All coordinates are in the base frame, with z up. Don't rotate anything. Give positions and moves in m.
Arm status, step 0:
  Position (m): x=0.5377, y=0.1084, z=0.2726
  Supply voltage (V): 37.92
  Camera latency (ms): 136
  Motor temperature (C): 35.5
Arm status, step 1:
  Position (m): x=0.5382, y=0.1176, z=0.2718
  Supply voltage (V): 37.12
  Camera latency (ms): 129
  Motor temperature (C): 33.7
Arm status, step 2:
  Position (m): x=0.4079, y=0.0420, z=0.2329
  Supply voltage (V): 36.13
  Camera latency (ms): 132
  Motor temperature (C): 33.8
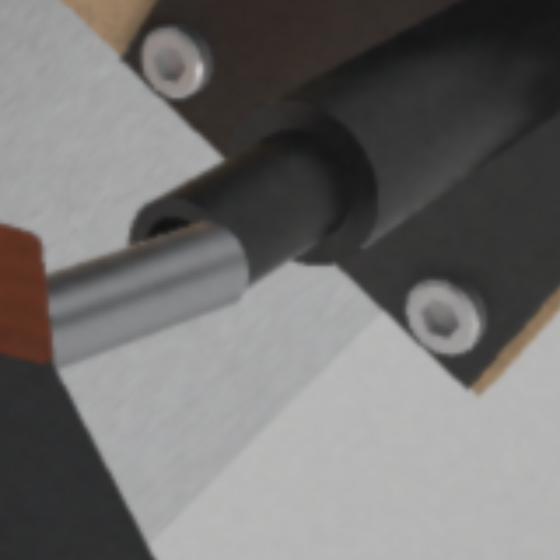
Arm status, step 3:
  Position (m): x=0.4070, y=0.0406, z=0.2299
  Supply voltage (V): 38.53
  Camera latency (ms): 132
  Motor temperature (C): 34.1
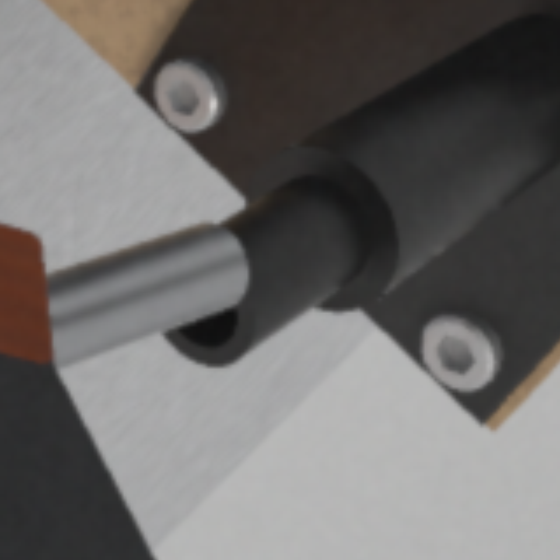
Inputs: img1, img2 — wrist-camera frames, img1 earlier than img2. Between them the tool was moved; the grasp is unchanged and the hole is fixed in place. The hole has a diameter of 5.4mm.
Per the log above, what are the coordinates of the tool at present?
x=0.4070, y=0.0406, z=0.2299
